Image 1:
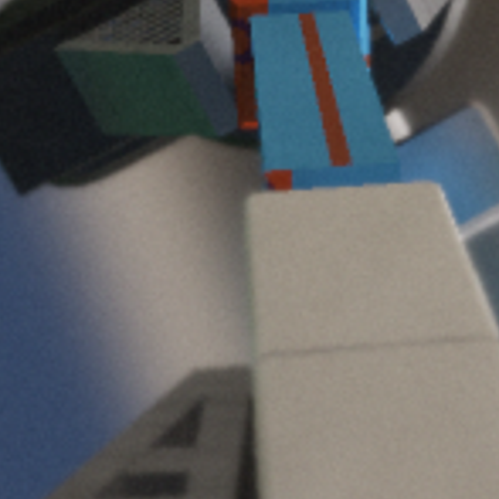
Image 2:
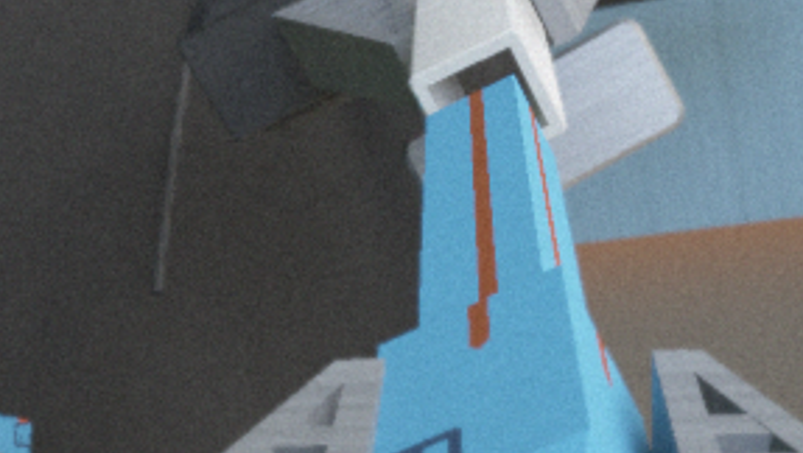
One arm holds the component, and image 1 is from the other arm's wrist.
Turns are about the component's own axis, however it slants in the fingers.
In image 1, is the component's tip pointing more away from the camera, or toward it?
Toward

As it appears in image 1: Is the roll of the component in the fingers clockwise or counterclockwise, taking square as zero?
Clockwise

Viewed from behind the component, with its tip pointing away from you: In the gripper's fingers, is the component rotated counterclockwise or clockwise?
Counterclockwise

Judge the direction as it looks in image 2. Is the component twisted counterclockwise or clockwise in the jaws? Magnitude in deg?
24° counterclockwise

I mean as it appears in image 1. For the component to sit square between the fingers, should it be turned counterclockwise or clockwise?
Counterclockwise
